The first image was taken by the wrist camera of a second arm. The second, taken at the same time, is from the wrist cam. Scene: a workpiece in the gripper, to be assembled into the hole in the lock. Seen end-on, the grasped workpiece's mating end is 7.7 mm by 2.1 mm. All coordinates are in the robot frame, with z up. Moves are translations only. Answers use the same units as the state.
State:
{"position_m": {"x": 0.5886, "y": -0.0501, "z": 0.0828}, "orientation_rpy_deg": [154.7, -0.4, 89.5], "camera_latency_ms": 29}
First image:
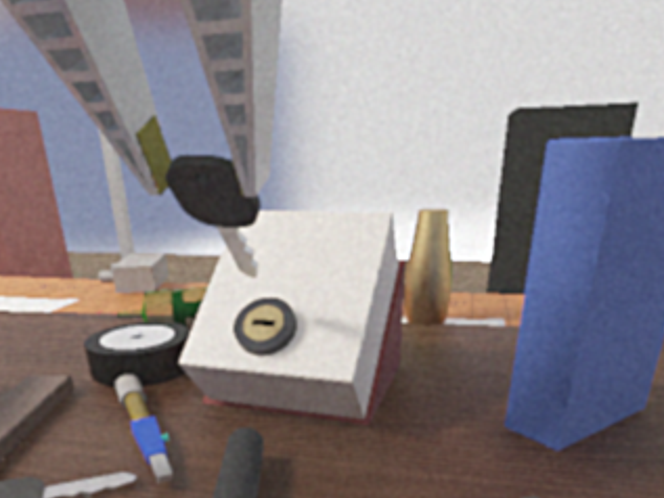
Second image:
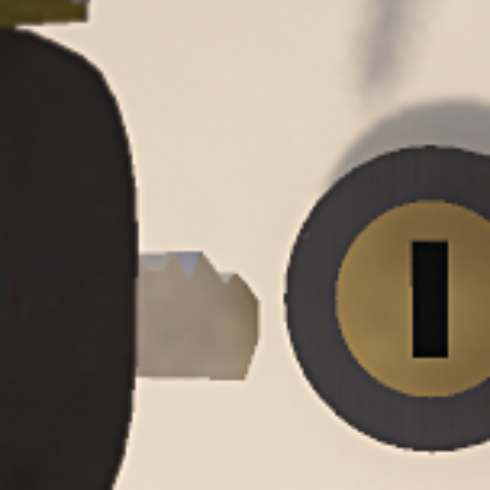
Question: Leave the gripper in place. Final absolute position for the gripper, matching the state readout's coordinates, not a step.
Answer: {"x": 0.5886, "y": -0.0501, "z": 0.0828}
